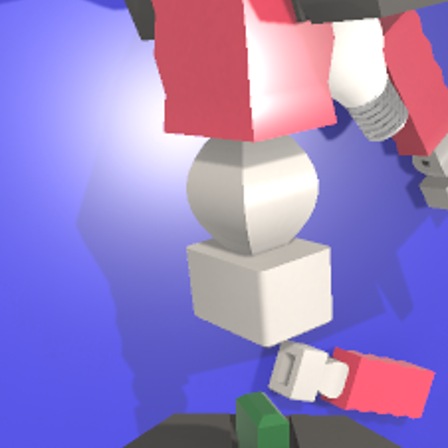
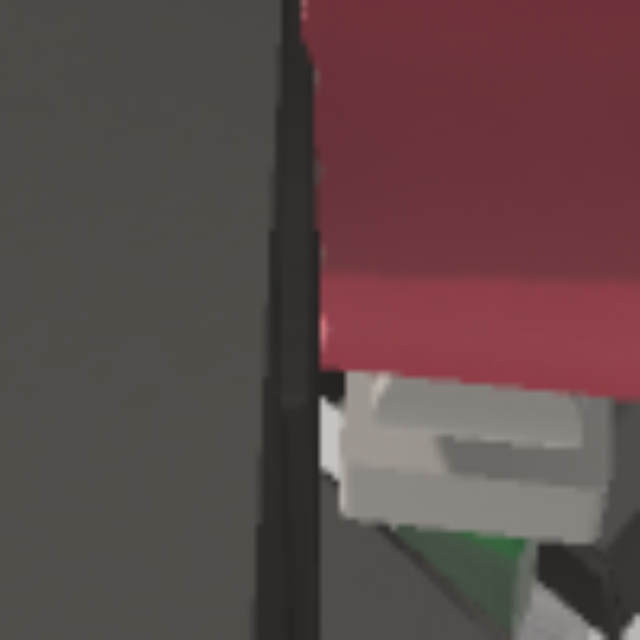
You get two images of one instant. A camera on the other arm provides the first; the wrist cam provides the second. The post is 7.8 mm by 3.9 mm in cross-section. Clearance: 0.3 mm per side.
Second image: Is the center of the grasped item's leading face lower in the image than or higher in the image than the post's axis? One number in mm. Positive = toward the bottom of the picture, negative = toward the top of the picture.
0

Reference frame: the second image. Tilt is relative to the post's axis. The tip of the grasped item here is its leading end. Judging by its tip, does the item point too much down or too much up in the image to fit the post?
down

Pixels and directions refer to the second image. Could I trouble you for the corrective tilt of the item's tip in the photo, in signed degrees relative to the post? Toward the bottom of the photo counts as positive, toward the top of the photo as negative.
-4°

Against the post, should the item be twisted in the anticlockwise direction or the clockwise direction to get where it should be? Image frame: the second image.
clockwise

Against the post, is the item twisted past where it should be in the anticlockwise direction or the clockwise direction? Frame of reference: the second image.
anticlockwise

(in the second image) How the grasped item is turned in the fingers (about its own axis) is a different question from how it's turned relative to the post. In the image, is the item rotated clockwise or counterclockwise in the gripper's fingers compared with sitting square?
clockwise

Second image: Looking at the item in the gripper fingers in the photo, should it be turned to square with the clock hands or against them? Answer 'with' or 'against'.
against

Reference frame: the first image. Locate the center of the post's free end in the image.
(261, 403)

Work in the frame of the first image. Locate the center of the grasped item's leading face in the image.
(261, 318)

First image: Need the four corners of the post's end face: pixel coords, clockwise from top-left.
(246, 393), (260, 391), (278, 412), (262, 415)

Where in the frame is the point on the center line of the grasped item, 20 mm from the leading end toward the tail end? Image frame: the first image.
(247, 138)

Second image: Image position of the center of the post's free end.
(469, 496)

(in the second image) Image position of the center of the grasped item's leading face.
(473, 442)

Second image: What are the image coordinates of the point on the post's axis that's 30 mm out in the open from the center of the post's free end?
(472, 324)

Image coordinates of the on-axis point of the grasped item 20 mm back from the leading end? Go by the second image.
(487, 287)

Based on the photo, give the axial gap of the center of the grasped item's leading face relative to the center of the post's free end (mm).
11

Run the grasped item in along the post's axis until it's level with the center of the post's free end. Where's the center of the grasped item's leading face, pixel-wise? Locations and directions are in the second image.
(472, 495)

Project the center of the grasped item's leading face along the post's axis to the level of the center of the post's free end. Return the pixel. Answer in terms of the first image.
(260, 402)

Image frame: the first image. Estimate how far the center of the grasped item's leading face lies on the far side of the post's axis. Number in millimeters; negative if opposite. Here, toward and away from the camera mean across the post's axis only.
0

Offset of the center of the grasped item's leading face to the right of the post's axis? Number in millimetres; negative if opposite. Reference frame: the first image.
0
